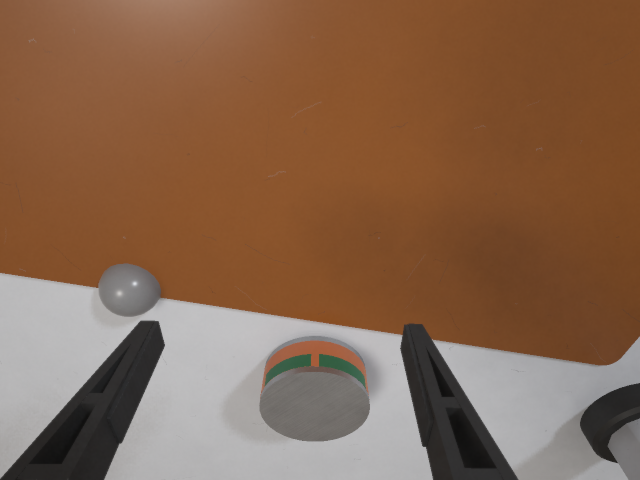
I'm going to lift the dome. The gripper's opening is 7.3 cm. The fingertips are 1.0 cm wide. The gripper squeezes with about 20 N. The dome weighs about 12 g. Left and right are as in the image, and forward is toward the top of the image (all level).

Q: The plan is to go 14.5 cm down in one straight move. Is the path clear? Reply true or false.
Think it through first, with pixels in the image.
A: Path of the gripper's tip: [282, 334] to [301, 163]
Height above the table: 14.0 cm to -0.5 cm
After 14.0 cm, a finger hits the table at [361, 175].
Answer: false
